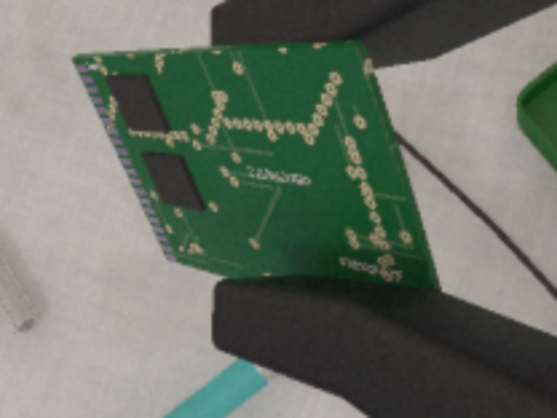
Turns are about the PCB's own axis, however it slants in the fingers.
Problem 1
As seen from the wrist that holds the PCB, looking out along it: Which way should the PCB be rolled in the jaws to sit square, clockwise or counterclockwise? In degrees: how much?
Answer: 32° clockwise

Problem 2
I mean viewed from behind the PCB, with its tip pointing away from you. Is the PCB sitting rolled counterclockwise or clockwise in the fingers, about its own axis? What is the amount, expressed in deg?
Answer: 32° counterclockwise
